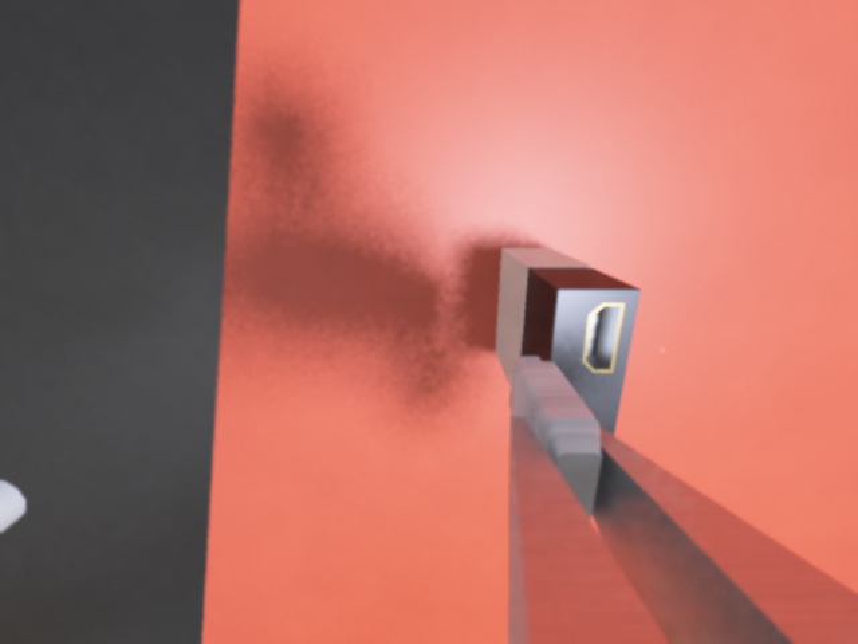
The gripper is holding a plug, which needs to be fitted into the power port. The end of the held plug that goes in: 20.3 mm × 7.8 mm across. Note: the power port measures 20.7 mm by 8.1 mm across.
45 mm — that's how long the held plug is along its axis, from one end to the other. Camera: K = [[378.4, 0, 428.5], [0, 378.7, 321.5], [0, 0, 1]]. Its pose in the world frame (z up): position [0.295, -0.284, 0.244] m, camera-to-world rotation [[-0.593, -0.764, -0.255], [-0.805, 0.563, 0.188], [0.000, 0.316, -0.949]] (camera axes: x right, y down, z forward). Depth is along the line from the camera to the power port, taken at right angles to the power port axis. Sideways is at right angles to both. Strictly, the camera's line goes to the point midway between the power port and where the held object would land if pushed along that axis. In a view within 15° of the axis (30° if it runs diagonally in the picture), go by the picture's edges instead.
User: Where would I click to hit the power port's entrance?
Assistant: (602, 338)
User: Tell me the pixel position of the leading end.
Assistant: (522, 385)
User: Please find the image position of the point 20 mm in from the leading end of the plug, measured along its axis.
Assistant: (540, 421)
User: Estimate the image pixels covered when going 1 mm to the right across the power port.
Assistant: 3.4
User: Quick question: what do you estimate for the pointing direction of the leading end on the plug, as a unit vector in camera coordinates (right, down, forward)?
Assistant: [0.00, -0.32, 0.95]
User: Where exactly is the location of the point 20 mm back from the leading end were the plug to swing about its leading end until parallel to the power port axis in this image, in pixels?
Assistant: (540, 421)
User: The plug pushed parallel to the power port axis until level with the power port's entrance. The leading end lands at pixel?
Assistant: (521, 383)
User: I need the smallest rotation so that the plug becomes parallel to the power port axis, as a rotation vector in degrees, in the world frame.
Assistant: [0, 0, 0]
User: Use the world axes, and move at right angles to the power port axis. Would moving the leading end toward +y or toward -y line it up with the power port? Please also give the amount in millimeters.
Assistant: 27.7 mm -y
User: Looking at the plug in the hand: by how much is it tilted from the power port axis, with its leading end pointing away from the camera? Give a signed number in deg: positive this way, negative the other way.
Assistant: 0.0
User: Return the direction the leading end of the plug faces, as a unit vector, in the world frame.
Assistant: [0.00, 0.00, -1.00]
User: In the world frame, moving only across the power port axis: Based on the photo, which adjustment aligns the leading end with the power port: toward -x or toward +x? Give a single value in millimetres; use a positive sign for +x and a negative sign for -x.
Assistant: -1.6
